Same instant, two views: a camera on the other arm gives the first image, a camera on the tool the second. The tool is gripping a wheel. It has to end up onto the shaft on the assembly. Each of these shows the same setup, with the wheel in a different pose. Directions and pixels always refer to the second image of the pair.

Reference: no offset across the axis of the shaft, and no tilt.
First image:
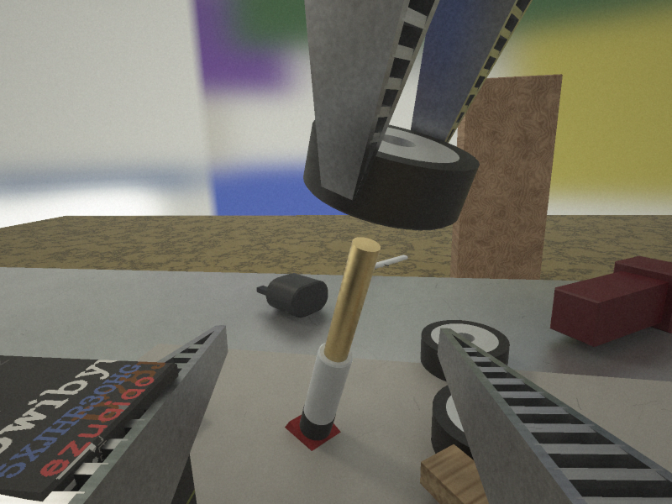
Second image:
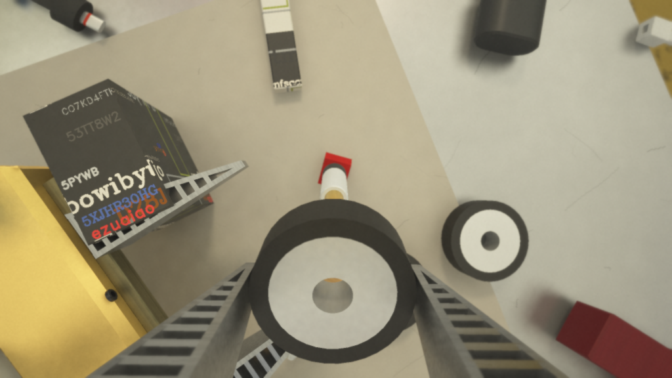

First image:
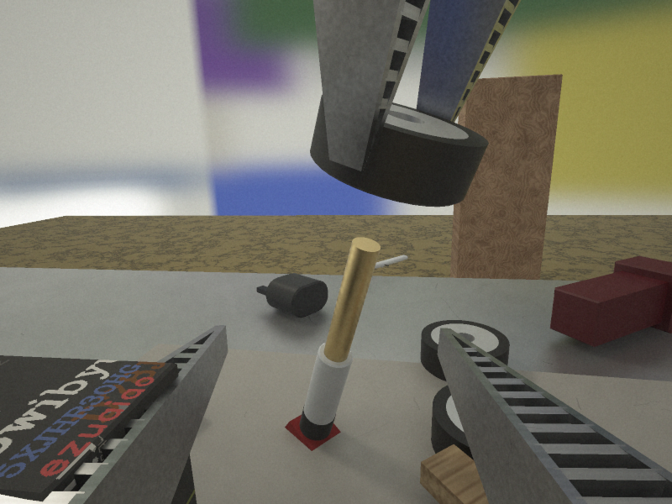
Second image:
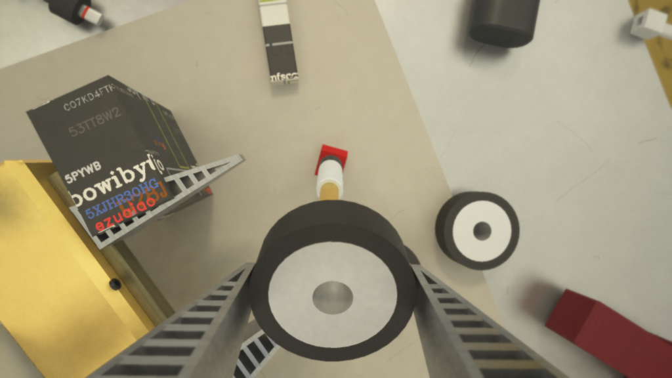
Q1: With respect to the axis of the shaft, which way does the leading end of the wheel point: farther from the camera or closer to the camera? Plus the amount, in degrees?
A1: closer, 2°

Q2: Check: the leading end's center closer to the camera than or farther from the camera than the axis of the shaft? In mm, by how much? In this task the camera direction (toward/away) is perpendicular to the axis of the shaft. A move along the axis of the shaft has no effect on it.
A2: closer, 0.9 mm

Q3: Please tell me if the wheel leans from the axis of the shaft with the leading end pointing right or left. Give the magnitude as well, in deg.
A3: 0°

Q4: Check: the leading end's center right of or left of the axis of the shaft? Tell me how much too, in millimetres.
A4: right, 2.2 mm

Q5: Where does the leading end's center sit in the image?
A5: (332, 265)

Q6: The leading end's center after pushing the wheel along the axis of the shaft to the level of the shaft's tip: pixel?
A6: (333, 232)

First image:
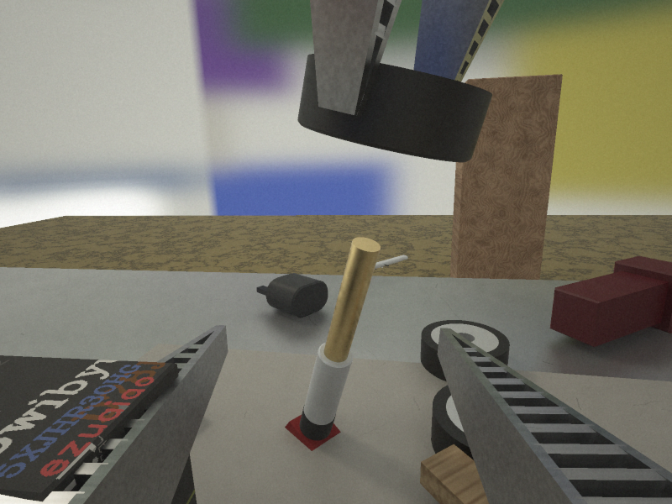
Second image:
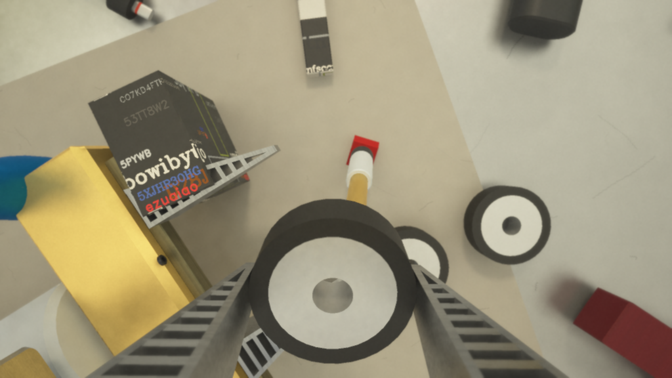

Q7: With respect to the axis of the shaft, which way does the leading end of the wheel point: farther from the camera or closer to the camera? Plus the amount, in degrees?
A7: farther, 5°

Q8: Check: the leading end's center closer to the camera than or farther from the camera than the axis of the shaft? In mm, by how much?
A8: closer, 0.9 mm

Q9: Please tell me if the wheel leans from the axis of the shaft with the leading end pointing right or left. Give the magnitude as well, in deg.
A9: left, 5°

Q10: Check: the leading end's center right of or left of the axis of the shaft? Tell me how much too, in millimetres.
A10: left, 4.8 mm

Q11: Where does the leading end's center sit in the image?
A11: (333, 266)

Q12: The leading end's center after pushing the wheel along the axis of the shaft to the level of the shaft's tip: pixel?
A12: (341, 220)

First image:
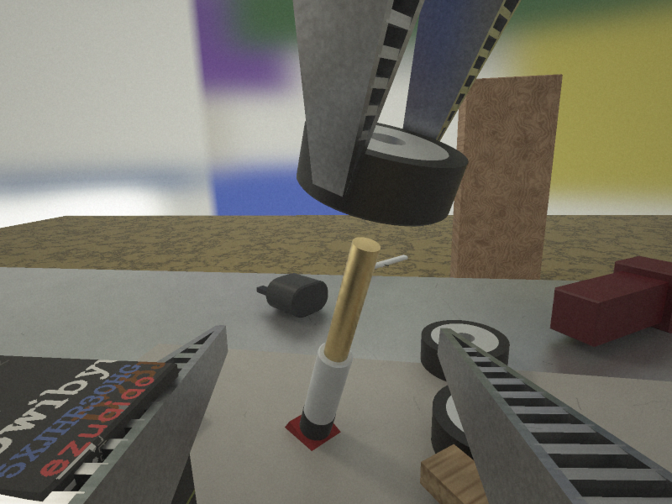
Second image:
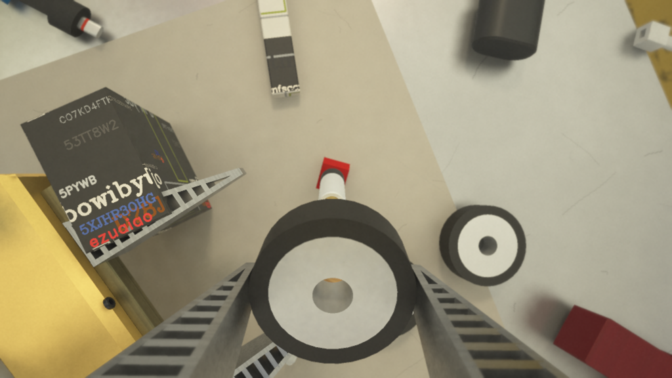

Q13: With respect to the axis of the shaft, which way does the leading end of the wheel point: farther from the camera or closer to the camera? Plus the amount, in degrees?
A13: 0°

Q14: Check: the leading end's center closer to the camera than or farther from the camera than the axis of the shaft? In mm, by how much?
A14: closer, 3.1 mm

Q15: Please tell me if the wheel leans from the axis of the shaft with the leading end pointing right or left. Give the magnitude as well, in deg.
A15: 0°

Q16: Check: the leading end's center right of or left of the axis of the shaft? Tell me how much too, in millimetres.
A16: right, 0.8 mm

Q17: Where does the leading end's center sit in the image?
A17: (333, 266)

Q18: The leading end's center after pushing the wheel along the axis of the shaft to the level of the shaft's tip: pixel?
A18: (333, 243)
